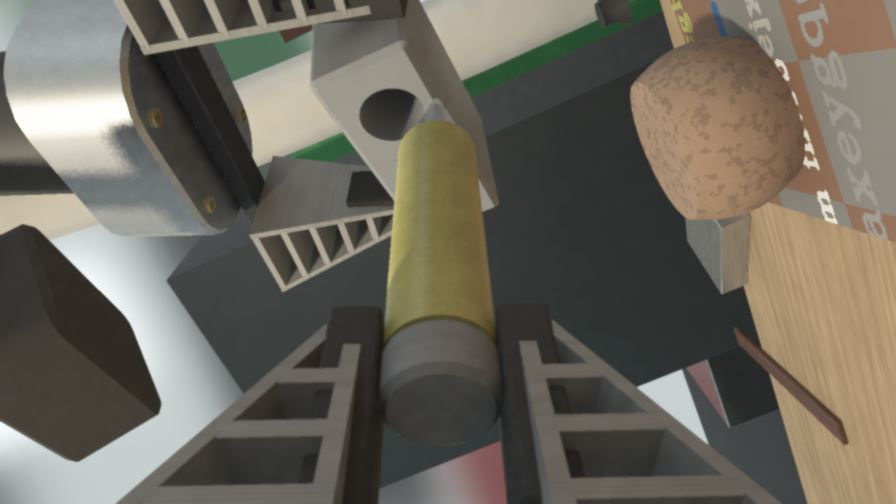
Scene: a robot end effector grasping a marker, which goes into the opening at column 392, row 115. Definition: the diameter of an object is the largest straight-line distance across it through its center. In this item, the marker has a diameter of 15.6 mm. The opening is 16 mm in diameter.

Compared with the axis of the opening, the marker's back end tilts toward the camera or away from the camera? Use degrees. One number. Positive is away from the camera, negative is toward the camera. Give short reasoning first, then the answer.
If it were straight, the marker would be seen about 37° from end-on
It's seen about 24° from end-on
Its back end leans 37 - 24 = 13° toward the camera, so its leading end points away from the camera
Answer: -13
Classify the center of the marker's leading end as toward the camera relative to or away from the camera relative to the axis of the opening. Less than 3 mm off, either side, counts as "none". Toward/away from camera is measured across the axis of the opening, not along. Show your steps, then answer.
Leading end at (436, 101), opening at (392, 115)
Gap along the axis ≈ 4.1 mm
Pushed straight in, it lands at (434, 90)
Its miss has a component of 20.2 px toward the camera
Scale that way ≈ 3.39 px/mm
Offset = 20.2 / 3.39 = 6.0 mm
Answer: Toward
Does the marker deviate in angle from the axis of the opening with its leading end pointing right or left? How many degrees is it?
Right, 4 degrees
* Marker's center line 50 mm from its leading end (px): (438, 221)
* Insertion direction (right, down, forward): [-0.10, -0.76, 0.64]
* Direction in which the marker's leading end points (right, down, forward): [-0.02, -0.60, 0.80]
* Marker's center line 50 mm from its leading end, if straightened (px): (461, 267)
